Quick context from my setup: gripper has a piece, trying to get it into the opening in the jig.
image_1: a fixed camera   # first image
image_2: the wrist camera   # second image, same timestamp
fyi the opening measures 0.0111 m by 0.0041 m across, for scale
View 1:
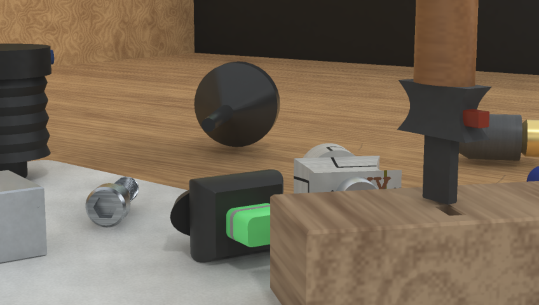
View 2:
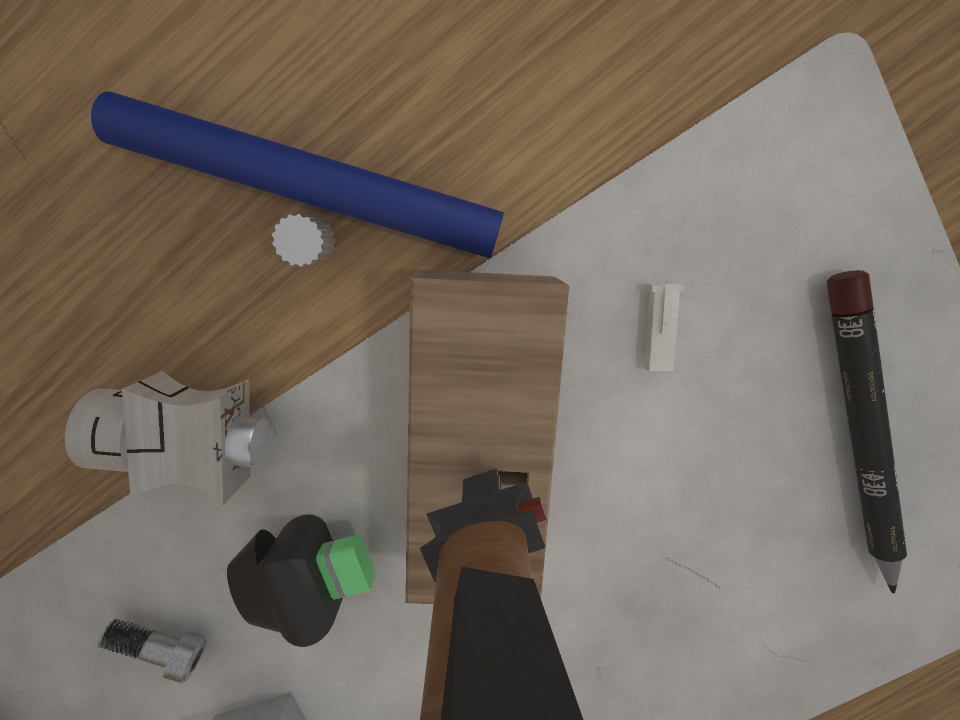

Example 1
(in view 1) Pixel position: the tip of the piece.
[439, 200]
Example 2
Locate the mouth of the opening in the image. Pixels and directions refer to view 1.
[449, 209]
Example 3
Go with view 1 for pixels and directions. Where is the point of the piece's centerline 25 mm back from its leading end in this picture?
[442, 112]
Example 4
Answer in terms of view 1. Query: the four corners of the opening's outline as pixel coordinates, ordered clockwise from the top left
[434, 205], [448, 204], [464, 214], [450, 215]
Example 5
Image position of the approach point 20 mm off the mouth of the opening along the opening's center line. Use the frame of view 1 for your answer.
[451, 138]
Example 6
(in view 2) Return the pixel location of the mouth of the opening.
[508, 478]
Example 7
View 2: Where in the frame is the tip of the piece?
[482, 478]
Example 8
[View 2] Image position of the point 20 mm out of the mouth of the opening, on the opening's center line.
[512, 516]
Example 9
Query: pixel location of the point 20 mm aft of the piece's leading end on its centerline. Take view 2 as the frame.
[482, 516]
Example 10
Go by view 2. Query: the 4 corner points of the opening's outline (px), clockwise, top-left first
[489, 471], [527, 473], [526, 486], [488, 484]
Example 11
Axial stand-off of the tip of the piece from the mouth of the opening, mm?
0.9 mm
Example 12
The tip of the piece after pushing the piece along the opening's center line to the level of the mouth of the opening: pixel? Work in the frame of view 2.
[482, 476]
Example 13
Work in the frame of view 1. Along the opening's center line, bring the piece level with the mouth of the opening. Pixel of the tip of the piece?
[439, 203]
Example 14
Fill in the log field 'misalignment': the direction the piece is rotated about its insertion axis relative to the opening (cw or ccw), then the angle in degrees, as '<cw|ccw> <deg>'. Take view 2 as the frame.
ccw 22
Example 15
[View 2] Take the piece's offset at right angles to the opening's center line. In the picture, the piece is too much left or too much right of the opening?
Too much left
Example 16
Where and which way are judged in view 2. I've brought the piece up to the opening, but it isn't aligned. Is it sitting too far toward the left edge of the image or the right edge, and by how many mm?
The left edge, 7.4 mm
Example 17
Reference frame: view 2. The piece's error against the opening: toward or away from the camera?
Toward
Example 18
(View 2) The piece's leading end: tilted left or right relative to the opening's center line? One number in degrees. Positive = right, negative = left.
0
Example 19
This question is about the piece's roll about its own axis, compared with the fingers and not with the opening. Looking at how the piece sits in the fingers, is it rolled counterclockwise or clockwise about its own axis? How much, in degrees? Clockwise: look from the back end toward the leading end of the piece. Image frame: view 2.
31° counterclockwise
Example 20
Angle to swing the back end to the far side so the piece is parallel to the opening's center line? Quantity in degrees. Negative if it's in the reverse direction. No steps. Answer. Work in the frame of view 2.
0
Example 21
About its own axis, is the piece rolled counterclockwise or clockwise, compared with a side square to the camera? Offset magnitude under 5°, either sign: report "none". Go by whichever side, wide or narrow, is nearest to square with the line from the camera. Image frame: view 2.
counterclockwise
